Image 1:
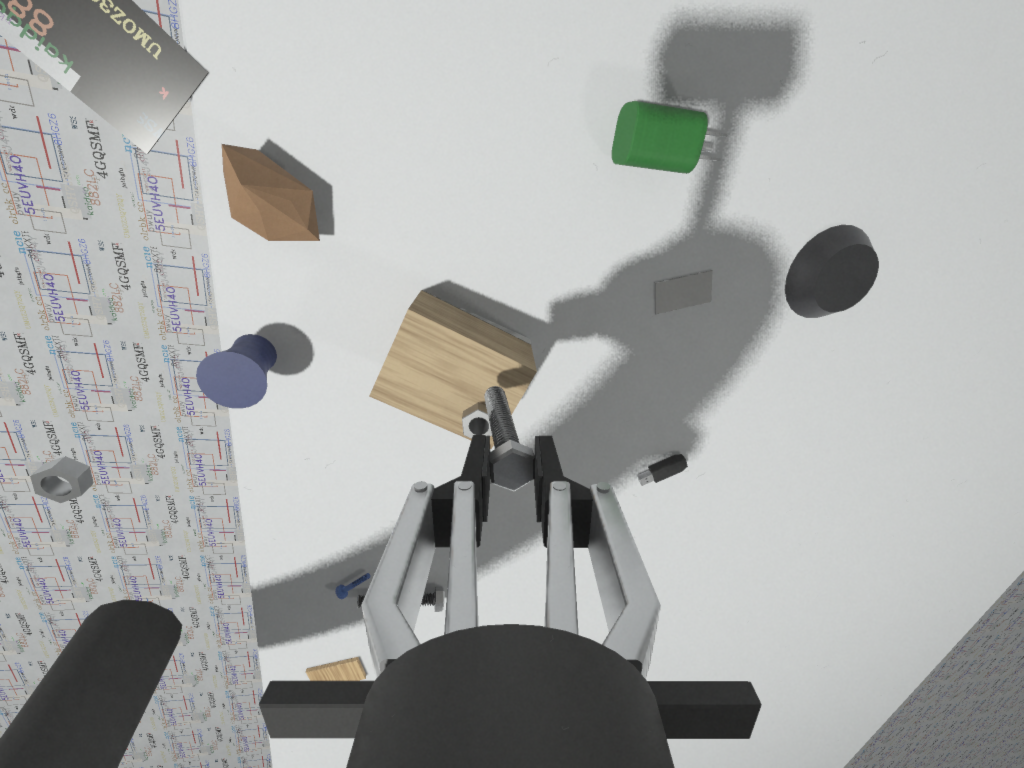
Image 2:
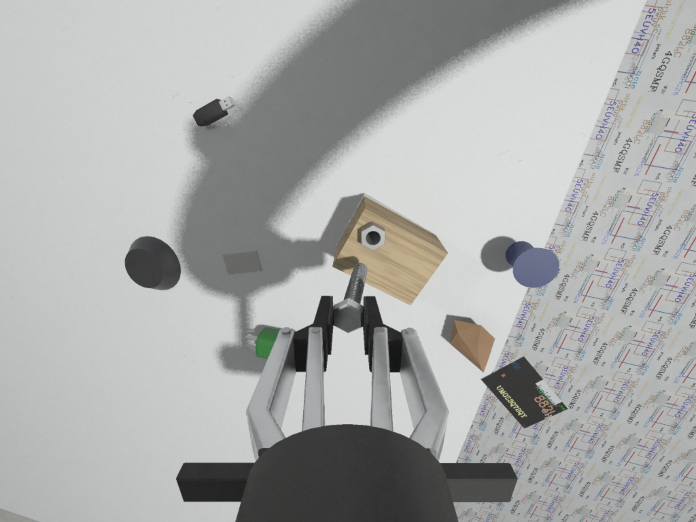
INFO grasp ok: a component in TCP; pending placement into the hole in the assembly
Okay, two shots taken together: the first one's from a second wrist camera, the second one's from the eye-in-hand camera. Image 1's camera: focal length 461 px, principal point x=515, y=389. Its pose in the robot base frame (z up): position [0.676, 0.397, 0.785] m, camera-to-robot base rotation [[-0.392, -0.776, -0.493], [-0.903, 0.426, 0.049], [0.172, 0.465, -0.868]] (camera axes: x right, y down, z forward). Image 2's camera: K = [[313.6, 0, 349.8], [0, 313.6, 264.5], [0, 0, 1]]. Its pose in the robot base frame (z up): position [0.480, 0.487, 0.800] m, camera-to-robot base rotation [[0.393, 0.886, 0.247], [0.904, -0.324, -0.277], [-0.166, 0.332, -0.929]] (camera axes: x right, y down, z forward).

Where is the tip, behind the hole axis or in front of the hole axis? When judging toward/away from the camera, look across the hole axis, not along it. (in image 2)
Behind
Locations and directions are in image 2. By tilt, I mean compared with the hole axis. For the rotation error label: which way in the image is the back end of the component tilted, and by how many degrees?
Left, 6°
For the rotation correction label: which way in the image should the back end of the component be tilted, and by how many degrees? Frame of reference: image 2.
Right, 6°
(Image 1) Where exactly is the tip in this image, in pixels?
x=494, y=395
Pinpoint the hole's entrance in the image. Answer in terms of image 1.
x=478, y=426
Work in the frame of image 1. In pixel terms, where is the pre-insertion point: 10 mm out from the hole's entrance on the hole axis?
x=478, y=434
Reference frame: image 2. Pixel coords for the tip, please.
x=360, y=269
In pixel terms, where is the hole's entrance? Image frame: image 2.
x=373, y=238
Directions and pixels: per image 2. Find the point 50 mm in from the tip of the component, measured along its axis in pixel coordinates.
x=352, y=298
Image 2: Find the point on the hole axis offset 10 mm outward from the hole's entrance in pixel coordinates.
x=373, y=242
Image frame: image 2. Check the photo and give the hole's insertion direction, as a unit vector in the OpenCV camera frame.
[0.03, -0.40, 0.91]
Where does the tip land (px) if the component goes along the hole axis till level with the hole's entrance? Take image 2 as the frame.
x=360, y=265
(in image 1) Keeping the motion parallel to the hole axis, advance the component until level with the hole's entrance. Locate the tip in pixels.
x=494, y=389
